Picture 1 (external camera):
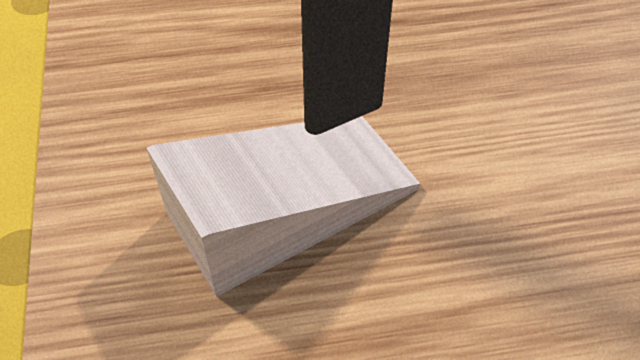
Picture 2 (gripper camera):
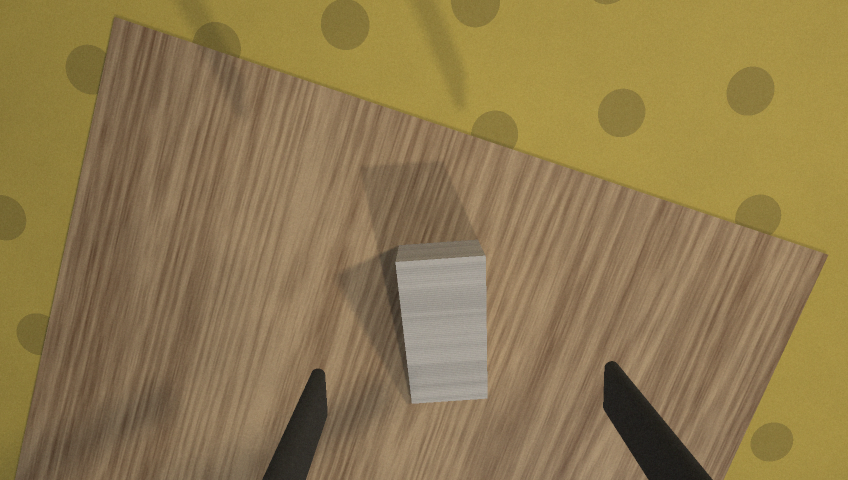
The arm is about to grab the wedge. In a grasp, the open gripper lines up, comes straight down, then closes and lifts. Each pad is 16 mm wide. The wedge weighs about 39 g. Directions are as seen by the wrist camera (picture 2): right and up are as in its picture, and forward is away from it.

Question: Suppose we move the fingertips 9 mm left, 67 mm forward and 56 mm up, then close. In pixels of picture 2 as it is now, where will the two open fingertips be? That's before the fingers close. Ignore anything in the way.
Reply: (331, 215) and (529, 210)

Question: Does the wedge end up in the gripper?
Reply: No

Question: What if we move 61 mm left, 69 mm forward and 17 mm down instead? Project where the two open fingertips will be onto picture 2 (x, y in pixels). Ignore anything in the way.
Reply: (207, 389) and (404, 384)

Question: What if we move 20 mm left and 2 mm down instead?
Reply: (260, 398) and (536, 391)
